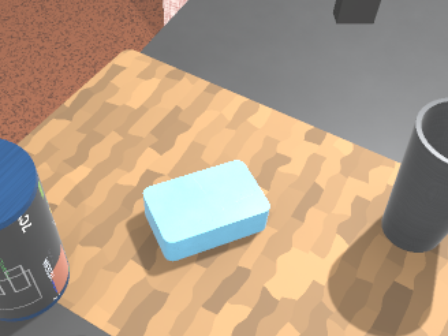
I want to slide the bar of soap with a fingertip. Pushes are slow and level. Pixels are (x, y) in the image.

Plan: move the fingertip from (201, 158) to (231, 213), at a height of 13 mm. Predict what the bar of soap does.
It slides, and turns clockwise by about 40° (seen from above).
